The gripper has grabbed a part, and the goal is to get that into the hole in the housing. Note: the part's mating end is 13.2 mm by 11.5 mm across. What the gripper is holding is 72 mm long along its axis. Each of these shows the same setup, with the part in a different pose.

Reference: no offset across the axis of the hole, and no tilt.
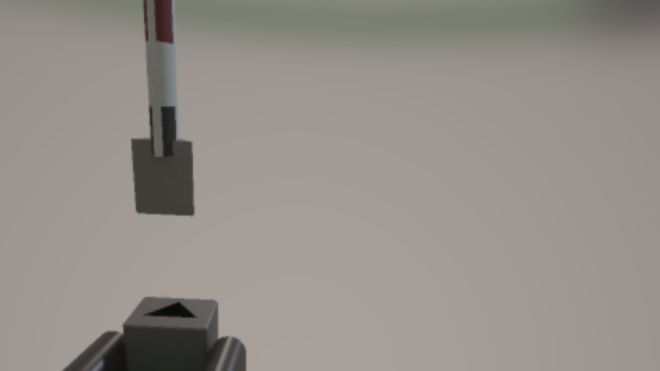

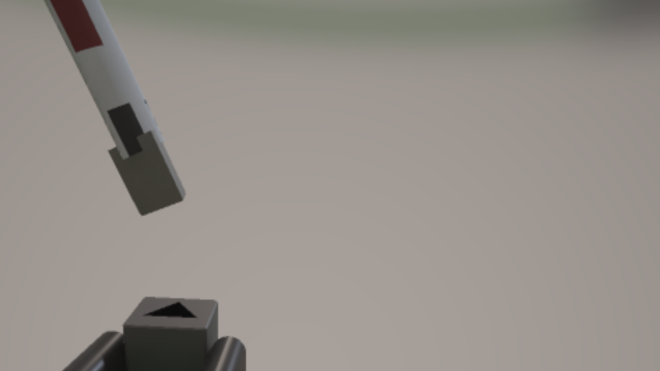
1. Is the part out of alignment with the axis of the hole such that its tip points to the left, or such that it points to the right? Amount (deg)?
24 degrees right

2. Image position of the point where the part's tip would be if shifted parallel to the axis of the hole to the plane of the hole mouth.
(174, 308)

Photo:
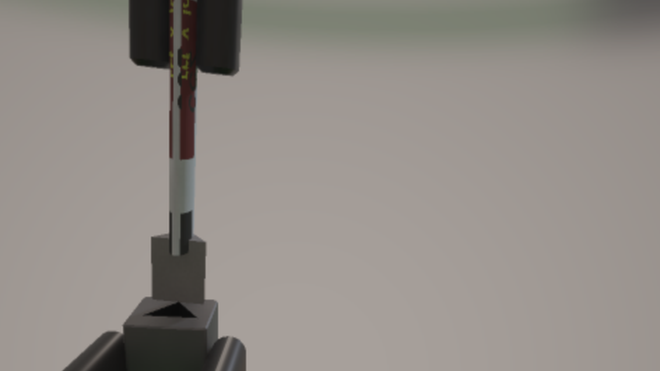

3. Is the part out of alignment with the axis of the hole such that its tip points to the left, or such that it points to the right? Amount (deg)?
3 degrees left

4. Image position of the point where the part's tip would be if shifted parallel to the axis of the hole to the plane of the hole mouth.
(181, 305)

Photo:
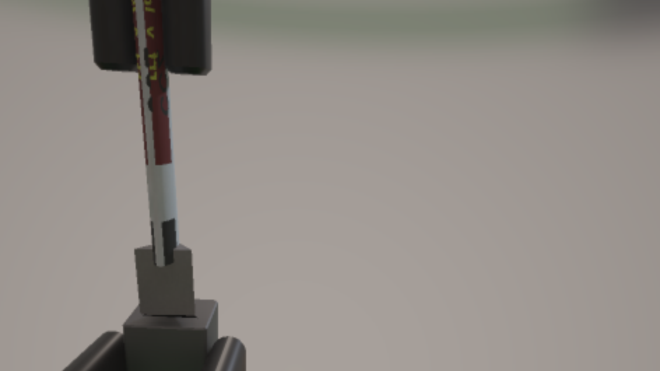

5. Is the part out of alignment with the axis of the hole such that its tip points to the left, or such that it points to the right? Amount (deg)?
1 degree right

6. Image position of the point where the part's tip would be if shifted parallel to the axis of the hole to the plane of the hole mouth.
(171, 315)

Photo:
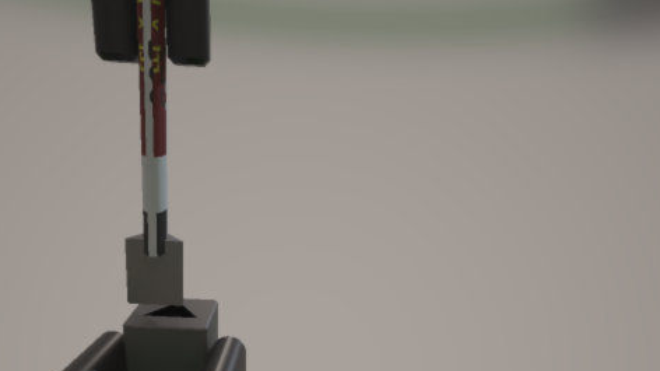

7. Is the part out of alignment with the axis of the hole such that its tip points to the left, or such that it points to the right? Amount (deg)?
2 degrees left

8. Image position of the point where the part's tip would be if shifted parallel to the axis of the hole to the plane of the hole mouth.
(157, 310)

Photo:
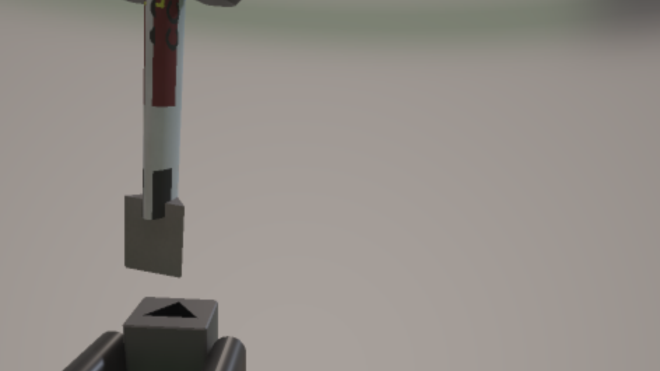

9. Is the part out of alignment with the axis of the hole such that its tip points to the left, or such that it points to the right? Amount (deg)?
4 degrees left

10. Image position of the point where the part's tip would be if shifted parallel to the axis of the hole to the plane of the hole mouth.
(162, 324)

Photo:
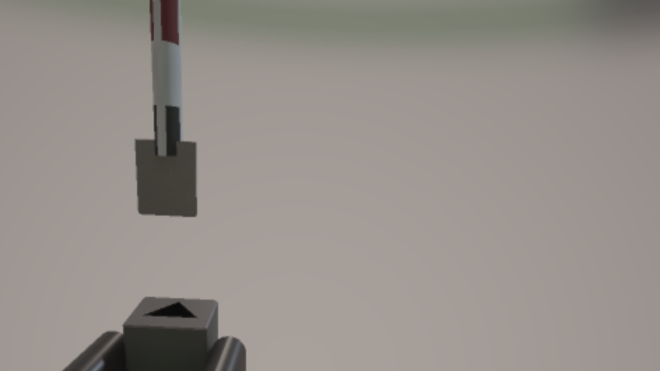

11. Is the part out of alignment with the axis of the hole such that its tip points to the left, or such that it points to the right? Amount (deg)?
1 degree left

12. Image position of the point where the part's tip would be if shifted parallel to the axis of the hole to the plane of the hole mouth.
(175, 313)

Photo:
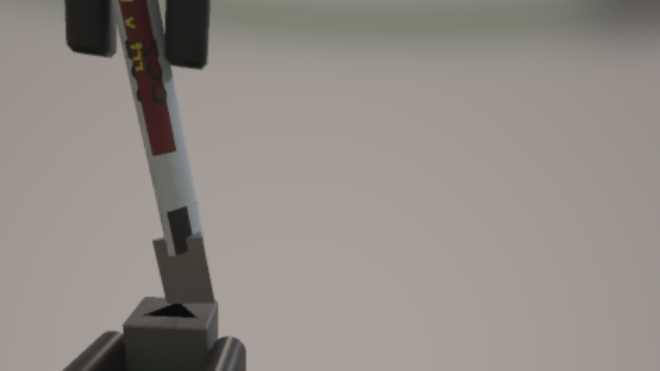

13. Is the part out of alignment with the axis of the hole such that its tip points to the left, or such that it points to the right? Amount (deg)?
10 degrees right

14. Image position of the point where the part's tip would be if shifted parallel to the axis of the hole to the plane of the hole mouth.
(198, 313)
